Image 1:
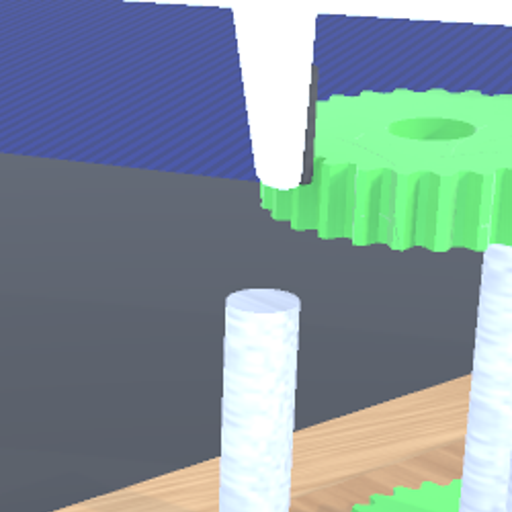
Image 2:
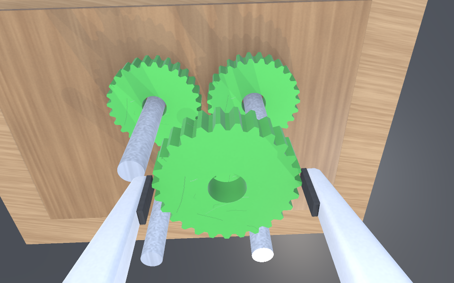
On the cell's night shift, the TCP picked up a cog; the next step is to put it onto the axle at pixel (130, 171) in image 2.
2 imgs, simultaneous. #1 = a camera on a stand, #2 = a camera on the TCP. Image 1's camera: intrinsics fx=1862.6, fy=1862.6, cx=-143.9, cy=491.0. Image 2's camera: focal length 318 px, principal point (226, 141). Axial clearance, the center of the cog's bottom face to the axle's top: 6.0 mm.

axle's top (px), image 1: (262, 300)
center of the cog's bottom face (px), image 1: (425, 199)
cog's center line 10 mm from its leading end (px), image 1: (431, 130)
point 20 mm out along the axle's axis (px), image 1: (269, 154)
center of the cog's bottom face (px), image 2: (226, 168)
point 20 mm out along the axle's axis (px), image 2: (116, 212)
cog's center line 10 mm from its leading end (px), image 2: (227, 187)
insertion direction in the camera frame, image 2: [-0.03, -0.54, 0.84]
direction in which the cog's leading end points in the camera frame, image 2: [-0.03, -0.54, 0.84]
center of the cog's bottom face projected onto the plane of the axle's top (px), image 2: (225, 157)
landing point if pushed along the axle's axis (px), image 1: (422, 240)

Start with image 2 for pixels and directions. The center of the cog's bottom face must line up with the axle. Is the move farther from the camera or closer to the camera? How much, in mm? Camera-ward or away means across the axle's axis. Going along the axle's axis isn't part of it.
farther, 12.5 mm

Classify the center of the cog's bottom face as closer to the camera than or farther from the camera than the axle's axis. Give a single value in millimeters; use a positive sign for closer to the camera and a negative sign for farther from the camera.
+12.5

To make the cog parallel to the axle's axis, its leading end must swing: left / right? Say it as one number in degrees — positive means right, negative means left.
0

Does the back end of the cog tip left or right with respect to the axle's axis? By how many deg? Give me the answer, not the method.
0°

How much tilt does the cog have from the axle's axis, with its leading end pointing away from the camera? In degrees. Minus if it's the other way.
0

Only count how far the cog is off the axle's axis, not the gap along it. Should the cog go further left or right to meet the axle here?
left

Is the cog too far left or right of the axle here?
right

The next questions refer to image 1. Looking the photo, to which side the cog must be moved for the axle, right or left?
Left
